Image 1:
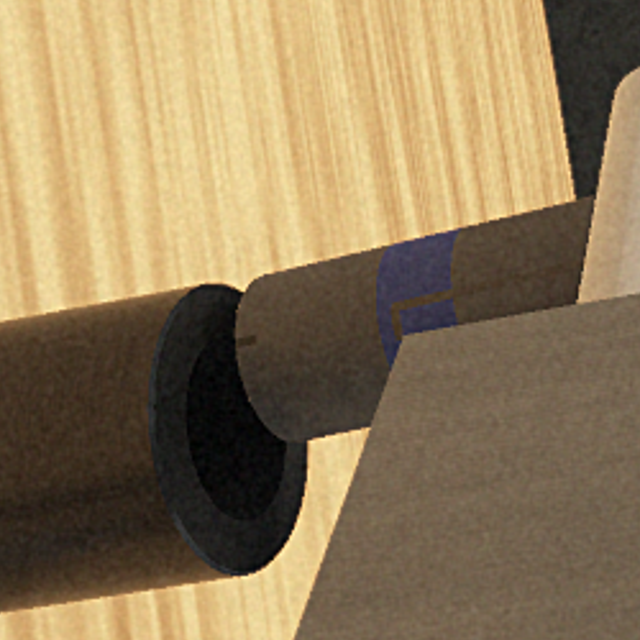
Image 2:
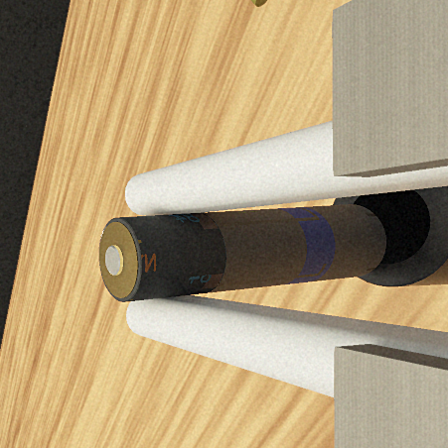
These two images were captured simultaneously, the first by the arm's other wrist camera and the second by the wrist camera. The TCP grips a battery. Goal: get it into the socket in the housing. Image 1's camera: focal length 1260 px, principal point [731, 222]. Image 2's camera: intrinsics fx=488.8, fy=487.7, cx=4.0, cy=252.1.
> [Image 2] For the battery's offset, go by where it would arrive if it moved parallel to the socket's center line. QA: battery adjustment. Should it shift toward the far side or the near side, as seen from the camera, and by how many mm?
Near side, 5.1 mm
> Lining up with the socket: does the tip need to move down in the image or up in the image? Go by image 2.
Up
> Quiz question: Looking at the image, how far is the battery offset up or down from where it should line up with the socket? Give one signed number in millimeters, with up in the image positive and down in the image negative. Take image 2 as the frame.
-4.2 mm
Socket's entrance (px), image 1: [239, 425]
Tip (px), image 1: [281, 358]
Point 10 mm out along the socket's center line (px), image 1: [328, 410]
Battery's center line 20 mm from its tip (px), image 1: [455, 318]
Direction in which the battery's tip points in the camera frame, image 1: [-0.96, 0.22, 0.15]
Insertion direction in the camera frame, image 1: [-0.98, 0.18, 0.12]
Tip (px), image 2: [350, 240]
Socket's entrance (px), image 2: [385, 223]
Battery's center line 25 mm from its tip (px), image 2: [268, 247]
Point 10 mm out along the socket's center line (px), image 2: [353, 223]
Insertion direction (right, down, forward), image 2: [0.96, -0.02, 0.27]
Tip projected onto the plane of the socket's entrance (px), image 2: [364, 240]
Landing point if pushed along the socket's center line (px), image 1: [240, 365]
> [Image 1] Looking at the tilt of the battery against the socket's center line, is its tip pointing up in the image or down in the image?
Down
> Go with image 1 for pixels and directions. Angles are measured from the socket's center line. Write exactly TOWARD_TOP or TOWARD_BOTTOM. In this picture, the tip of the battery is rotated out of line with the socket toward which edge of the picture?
TOWARD_BOTTOM
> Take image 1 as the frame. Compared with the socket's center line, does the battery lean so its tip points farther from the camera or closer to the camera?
Farther
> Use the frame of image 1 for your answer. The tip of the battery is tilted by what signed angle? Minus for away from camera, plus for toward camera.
-2°
